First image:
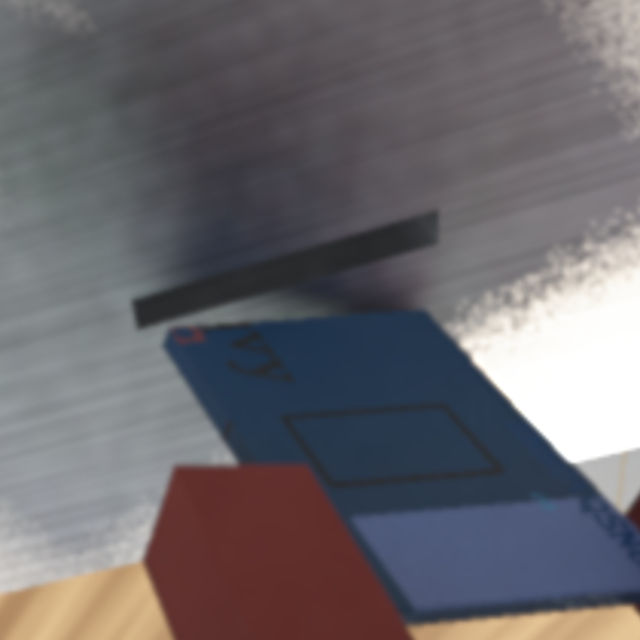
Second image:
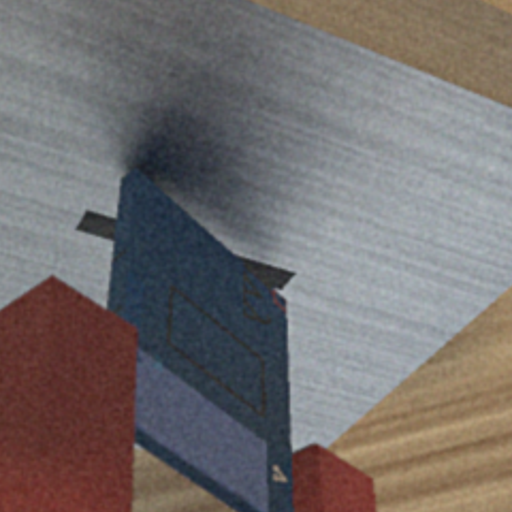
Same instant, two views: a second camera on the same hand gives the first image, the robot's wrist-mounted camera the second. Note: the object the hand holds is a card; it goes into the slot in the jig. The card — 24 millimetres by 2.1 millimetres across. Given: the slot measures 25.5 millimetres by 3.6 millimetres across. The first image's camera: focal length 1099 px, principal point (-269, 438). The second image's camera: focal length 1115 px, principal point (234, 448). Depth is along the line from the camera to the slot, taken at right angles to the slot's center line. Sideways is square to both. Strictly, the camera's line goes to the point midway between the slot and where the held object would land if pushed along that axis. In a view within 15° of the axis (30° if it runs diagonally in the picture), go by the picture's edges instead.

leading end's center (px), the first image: (292, 326)
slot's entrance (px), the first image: (281, 272)
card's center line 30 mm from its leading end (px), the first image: (501, 586)
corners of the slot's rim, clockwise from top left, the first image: (130, 299), (438, 209), (438, 244), (137, 330)
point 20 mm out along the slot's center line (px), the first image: (376, 409)
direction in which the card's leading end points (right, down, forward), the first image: [-0.11, -0.68, 0.73]
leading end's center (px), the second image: (208, 241)
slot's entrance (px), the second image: (189, 252)
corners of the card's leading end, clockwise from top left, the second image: (120, 177), (135, 165), (286, 298), (272, 307)
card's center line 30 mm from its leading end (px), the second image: (201, 461)
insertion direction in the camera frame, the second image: [-0.04, -0.87, 0.49]
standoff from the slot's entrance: 2.0 mm
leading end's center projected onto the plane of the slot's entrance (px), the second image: (207, 226)
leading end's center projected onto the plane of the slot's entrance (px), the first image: (285, 314)
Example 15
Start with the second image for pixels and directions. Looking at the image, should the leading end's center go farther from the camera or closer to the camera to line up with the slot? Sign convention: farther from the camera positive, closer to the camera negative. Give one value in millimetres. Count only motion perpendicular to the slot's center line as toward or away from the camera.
4.1
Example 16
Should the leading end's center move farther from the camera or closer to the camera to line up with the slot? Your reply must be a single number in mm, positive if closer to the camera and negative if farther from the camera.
-4.1
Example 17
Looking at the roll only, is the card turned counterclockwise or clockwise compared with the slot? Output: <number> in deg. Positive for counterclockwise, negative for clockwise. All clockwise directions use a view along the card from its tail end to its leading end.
-22
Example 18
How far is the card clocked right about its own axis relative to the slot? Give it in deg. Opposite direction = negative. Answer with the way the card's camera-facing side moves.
22
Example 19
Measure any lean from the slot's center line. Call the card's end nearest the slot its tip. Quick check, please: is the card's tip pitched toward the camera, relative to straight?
No
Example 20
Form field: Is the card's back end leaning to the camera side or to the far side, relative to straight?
The back end leans 9° to the camera side.
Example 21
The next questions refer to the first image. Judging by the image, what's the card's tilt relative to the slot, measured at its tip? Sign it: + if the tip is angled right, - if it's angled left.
-4°
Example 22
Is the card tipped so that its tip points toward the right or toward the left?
Its tip points toward the left.
